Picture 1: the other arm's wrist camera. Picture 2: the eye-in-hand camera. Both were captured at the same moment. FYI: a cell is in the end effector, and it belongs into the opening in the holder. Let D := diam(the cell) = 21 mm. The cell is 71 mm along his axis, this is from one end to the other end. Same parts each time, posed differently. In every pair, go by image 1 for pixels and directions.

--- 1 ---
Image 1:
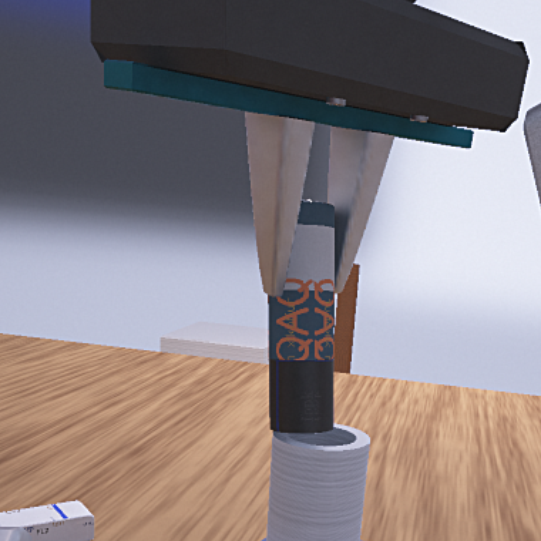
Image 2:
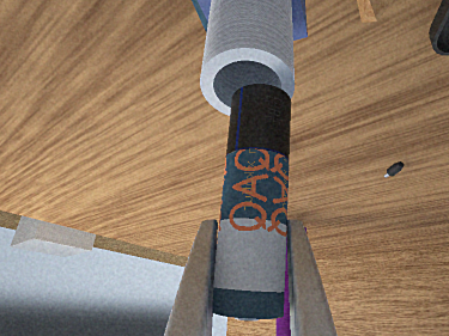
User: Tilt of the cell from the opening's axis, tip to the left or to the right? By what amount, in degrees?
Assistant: right, 4 degrees

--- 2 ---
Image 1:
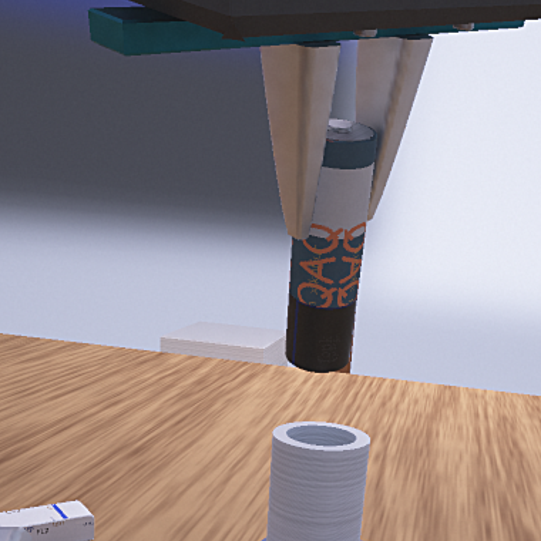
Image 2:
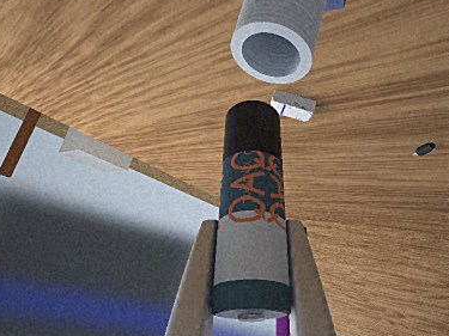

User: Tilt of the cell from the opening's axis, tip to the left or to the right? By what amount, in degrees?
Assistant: left, 1 degree

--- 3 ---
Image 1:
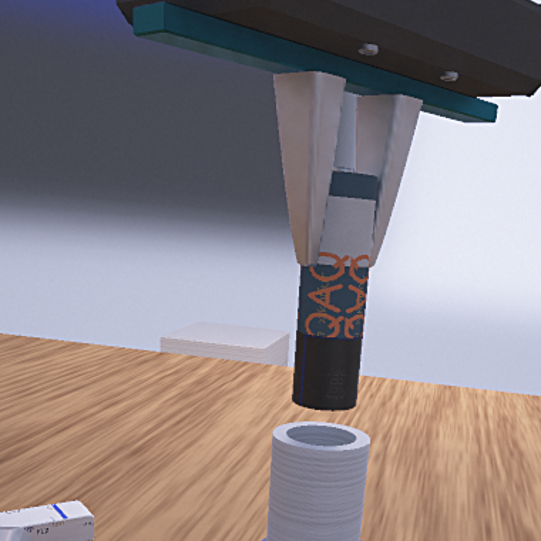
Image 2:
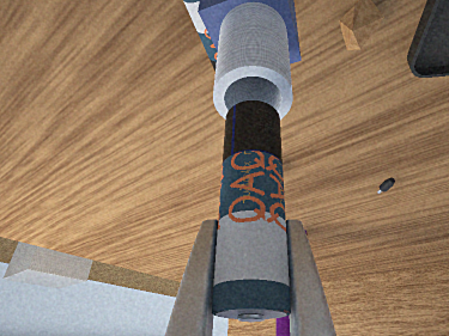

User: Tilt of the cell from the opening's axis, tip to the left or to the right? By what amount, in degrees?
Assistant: 0 degrees

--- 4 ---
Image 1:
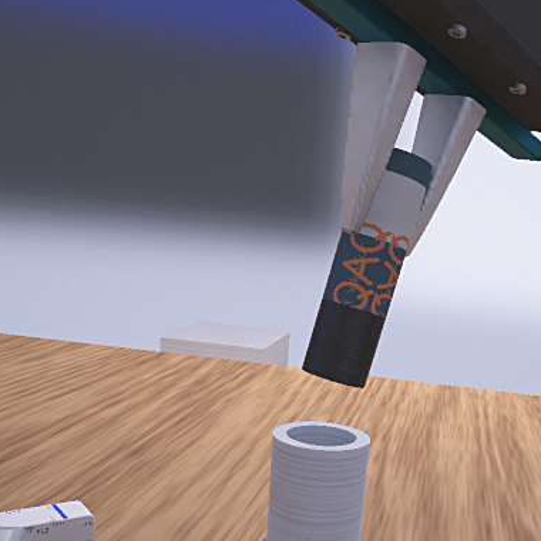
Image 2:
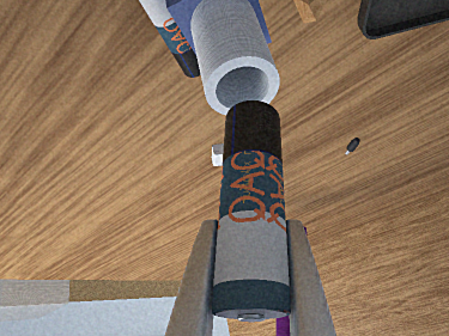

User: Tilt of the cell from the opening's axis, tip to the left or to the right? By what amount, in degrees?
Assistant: left, 12 degrees
